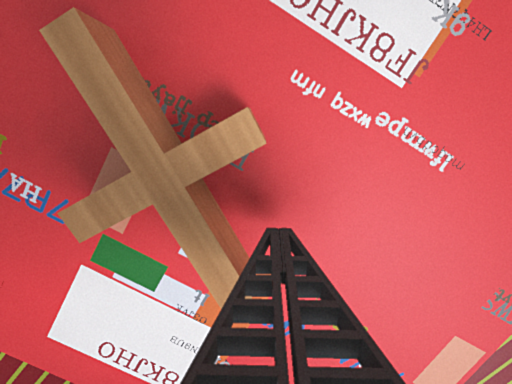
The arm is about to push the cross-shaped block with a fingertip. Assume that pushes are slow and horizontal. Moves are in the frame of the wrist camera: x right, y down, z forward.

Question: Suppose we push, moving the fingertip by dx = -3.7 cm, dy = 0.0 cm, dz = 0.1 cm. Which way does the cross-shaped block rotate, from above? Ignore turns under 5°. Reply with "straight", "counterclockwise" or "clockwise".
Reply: clockwise

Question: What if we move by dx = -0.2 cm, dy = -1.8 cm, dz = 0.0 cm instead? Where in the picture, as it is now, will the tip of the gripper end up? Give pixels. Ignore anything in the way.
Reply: (273, 194)

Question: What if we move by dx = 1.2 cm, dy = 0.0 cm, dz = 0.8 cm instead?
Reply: (303, 231)

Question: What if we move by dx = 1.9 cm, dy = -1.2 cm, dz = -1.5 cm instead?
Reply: (329, 209)
